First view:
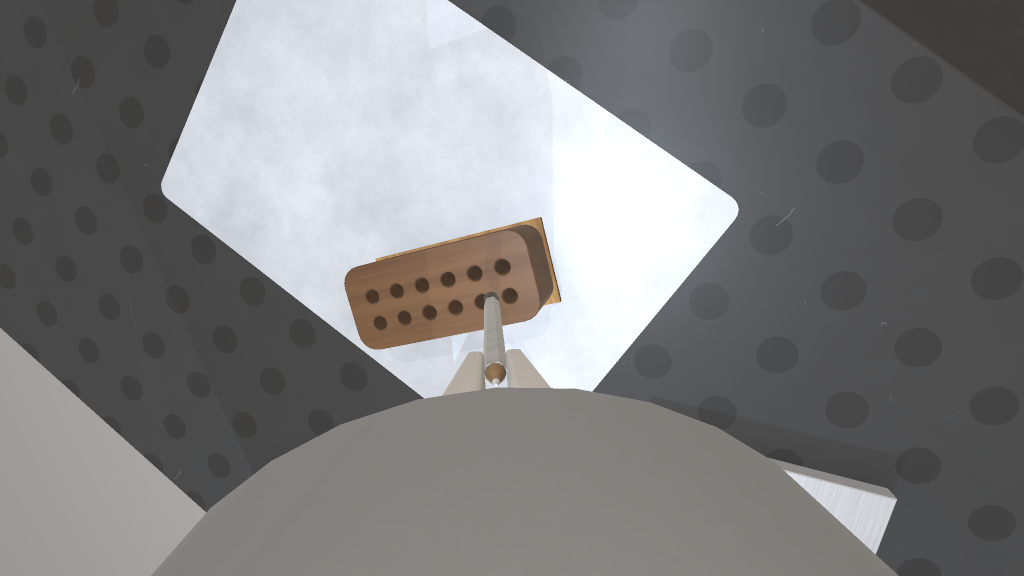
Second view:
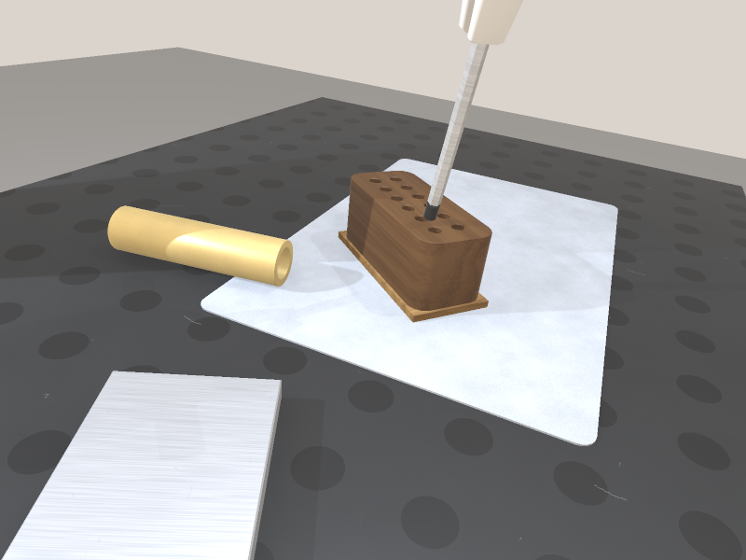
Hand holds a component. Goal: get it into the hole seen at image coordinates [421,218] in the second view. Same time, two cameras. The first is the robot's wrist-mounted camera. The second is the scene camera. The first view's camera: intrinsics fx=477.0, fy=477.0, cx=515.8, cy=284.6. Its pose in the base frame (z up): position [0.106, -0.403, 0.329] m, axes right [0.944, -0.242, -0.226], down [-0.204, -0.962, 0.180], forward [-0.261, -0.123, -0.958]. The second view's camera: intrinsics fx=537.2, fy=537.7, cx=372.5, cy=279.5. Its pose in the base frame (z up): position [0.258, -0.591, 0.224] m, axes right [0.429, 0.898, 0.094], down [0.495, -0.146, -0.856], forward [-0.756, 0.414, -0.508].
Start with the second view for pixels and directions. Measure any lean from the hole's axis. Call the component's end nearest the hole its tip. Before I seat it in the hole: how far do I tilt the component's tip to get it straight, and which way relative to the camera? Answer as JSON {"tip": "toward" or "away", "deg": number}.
{"tip": "toward", "deg": 16}

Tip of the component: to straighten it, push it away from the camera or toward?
Toward

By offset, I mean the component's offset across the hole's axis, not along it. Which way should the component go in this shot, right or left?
It should go left.

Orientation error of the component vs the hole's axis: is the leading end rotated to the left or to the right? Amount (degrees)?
6 degrees left

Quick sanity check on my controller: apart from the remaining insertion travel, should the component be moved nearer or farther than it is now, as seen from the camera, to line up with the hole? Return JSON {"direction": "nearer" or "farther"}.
{"direction": "farther"}

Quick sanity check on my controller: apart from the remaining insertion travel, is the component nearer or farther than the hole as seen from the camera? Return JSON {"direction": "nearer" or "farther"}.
{"direction": "nearer"}
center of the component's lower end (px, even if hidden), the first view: [491, 298]
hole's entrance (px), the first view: [481, 301]
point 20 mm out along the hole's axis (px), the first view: [469, 310]
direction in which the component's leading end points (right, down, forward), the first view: [-0.06, -0.18, 0.98]
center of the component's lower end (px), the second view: [429, 217]
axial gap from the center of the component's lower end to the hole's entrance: 3.0 mm
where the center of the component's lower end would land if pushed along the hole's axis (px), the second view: [428, 222]
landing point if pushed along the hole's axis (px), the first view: [492, 297]

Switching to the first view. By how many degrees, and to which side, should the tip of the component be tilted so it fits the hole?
17° to the right

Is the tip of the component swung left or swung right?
It's swung left.
